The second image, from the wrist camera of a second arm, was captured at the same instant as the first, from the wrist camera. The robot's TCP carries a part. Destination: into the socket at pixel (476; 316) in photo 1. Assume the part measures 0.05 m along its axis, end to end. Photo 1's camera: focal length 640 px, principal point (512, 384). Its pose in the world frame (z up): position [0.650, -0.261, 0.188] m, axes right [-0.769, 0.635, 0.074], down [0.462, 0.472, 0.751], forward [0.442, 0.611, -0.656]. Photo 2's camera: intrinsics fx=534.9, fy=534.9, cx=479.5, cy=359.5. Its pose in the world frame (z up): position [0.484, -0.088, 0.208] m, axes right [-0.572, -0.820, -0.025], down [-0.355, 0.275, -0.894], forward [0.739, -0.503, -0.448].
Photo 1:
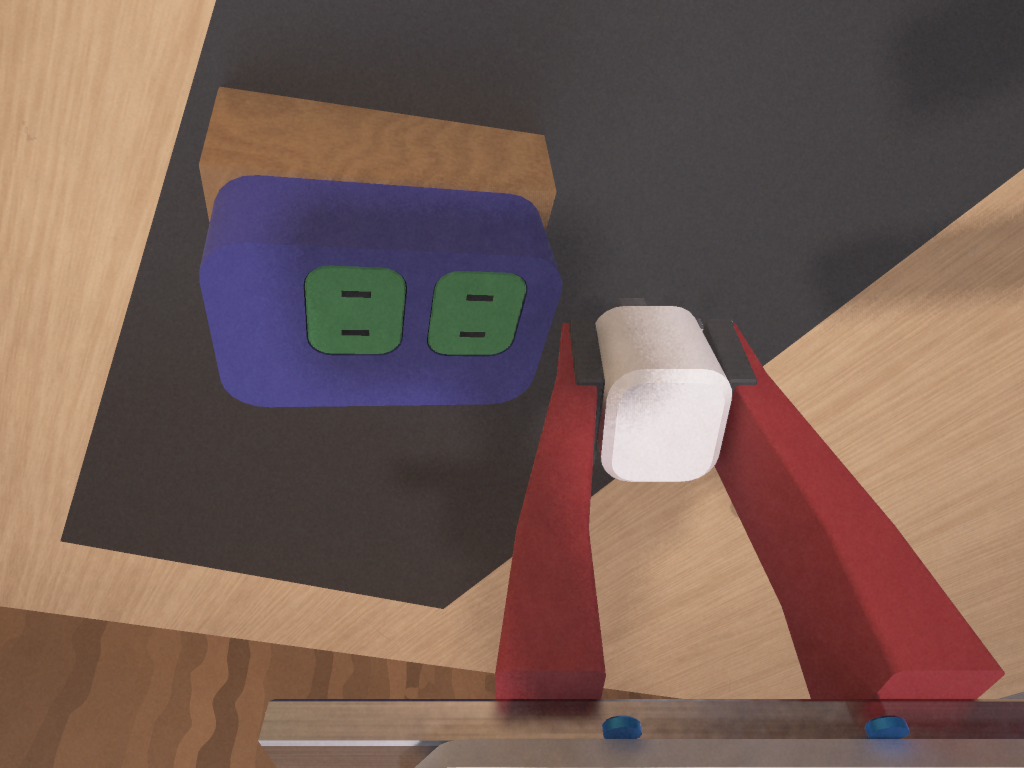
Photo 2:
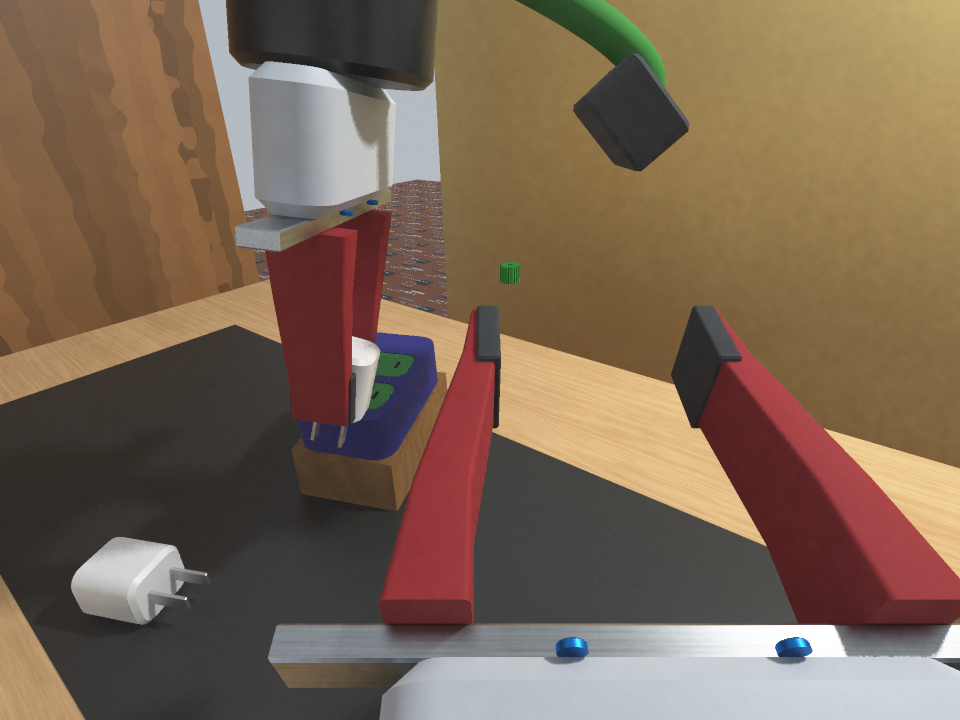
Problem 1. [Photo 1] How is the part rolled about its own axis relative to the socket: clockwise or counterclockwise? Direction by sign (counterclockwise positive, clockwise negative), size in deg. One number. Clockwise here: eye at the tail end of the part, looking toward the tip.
10
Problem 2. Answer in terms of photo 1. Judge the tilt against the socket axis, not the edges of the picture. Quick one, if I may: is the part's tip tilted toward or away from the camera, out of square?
Away
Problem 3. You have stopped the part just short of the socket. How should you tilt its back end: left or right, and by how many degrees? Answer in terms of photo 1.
Right, 5°
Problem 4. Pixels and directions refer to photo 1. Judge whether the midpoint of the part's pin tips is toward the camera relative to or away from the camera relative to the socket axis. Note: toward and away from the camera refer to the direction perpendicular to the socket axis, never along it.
away
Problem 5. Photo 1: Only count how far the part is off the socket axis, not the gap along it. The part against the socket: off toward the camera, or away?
away
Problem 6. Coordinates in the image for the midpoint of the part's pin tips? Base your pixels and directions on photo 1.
(628, 321)
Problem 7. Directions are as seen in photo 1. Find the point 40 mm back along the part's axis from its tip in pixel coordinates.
(657, 407)
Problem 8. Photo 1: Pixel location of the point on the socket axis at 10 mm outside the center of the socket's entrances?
(481, 344)
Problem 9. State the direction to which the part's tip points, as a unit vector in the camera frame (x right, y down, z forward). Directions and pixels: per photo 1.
[0.00, -0.54, 0.84]
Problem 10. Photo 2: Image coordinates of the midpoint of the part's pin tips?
(327, 440)
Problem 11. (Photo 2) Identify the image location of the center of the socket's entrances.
(364, 393)
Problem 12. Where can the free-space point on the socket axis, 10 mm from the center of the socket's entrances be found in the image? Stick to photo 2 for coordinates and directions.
(360, 378)
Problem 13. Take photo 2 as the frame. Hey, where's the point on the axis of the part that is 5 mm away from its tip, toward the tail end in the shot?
(329, 431)
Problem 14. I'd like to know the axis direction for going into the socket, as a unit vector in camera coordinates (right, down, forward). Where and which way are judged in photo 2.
[0.05, 0.85, 0.53]
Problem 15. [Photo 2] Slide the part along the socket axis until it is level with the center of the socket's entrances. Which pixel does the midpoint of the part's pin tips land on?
(329, 445)
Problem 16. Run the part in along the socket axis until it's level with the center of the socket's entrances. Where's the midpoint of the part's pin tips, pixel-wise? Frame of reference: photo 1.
(625, 314)
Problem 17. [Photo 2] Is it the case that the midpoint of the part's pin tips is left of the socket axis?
yes
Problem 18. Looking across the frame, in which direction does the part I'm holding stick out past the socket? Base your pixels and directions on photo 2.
To the left.
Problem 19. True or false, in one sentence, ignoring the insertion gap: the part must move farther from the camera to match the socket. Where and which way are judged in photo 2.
True, it must move farther from the camera.
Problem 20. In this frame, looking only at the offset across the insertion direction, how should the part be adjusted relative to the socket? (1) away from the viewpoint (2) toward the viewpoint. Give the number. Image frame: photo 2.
1
